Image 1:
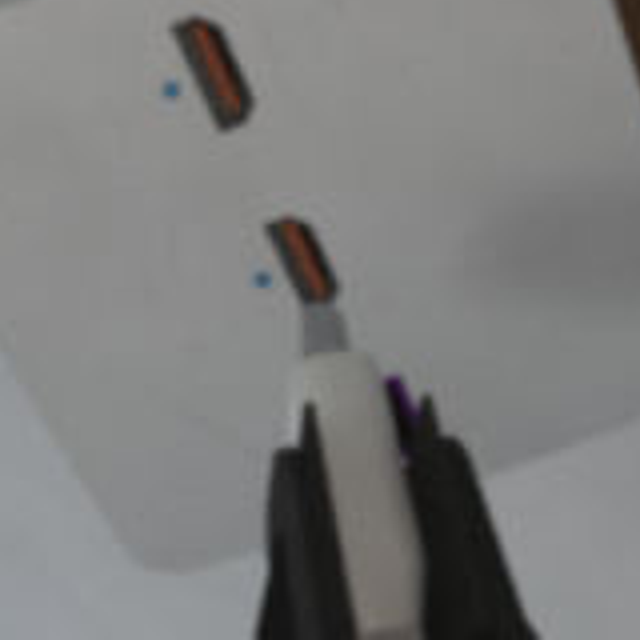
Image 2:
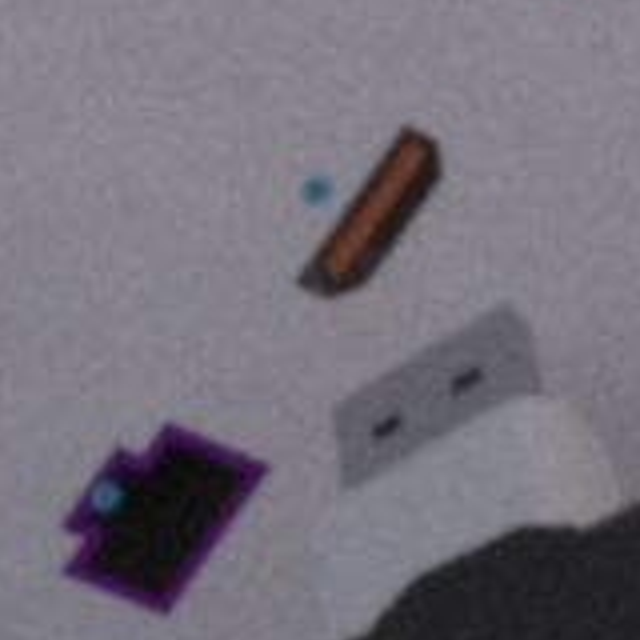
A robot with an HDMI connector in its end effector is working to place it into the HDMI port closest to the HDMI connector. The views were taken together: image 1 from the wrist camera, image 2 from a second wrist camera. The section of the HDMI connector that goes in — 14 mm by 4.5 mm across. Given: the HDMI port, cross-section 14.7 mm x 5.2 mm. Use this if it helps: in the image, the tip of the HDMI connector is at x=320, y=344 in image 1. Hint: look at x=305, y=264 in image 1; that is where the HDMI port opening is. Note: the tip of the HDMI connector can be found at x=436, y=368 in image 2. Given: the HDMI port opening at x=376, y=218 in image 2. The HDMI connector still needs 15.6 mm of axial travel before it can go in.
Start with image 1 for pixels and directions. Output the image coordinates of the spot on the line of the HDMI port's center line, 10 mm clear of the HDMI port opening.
x=313, y=314
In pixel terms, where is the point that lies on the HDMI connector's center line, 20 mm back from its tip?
x=349, y=488
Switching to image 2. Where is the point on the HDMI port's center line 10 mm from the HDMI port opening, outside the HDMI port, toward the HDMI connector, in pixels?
x=412, y=310
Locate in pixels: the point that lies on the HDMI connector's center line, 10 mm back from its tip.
x=461, y=501
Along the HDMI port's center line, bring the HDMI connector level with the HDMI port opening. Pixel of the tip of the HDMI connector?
x=379, y=218
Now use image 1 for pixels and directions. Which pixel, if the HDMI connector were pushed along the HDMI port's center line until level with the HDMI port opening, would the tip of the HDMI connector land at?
x=307, y=263
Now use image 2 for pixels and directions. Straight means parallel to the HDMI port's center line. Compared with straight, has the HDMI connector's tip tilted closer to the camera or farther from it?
Closer to the camera.
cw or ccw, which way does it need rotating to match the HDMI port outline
ccw
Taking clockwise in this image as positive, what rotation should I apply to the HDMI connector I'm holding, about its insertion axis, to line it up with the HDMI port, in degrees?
-19°
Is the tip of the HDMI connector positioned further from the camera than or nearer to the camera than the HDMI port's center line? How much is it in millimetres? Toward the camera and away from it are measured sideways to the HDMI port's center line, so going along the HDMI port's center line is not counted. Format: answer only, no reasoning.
0.1 mm further
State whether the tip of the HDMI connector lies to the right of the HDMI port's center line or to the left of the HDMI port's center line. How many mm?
0.2 mm right
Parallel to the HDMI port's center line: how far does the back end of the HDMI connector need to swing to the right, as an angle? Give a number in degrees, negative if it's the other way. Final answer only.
8
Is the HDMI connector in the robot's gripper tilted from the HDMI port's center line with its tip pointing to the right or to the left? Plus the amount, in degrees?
8° right
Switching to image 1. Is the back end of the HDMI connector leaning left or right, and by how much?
Right, 2°
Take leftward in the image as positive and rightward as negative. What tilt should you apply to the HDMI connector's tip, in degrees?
-2°
